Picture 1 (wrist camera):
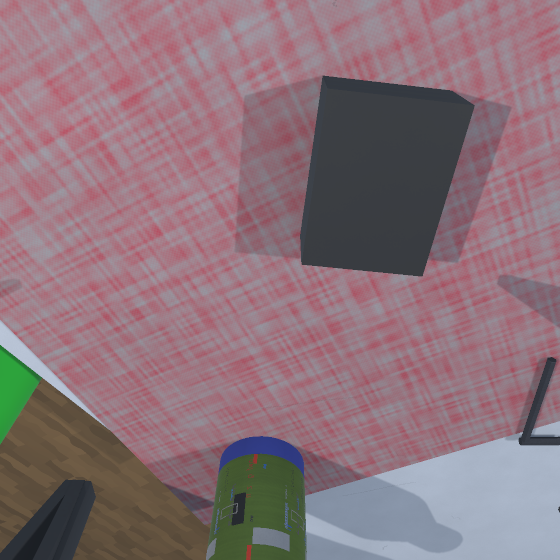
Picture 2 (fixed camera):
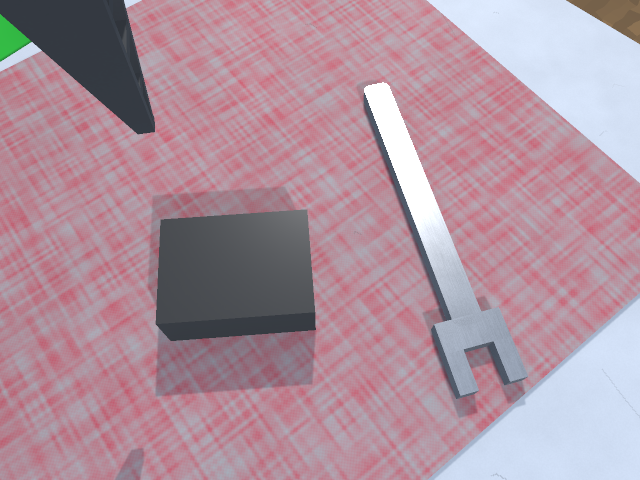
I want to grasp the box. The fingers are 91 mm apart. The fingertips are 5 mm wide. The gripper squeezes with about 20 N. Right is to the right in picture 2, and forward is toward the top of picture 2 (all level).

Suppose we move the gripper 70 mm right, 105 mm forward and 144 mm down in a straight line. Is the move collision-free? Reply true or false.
true
